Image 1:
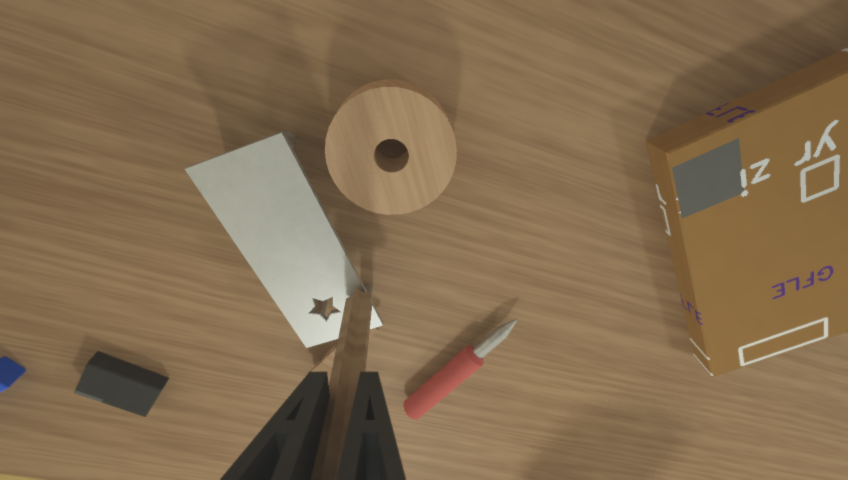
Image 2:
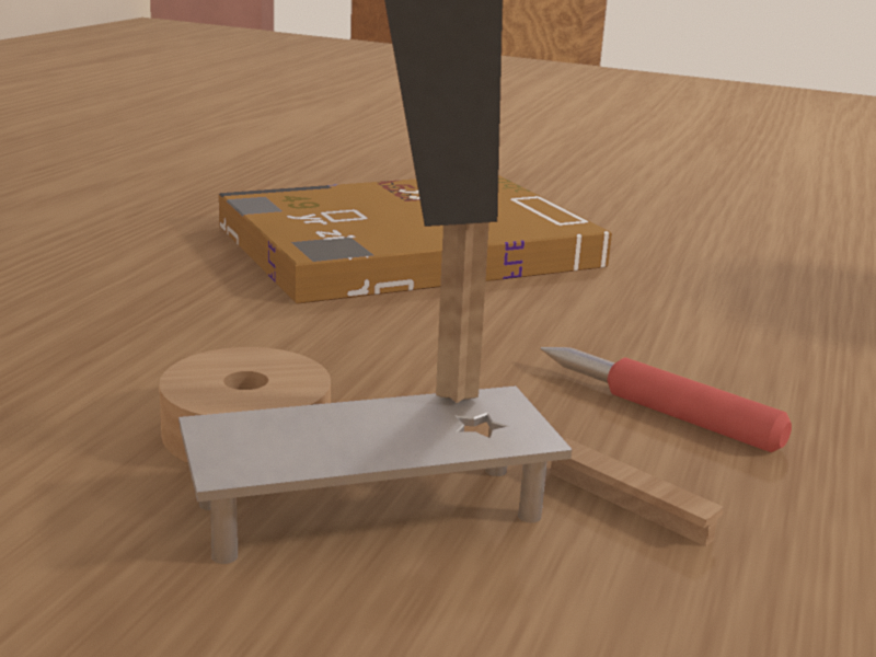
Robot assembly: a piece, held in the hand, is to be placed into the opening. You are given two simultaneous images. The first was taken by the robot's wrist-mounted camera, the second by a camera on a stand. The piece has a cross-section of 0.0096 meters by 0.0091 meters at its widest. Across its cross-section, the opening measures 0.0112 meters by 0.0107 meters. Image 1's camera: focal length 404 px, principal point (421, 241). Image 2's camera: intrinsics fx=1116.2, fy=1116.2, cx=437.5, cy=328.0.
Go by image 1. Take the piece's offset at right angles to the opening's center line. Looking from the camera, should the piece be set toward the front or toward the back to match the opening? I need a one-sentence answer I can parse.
It should be set toward the back.
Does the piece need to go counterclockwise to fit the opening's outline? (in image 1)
Yes
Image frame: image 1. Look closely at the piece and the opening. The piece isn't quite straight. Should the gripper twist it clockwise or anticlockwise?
anticlockwise
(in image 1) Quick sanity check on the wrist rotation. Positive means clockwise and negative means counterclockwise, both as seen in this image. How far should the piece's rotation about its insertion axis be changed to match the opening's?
-19°
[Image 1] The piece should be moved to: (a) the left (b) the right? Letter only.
a
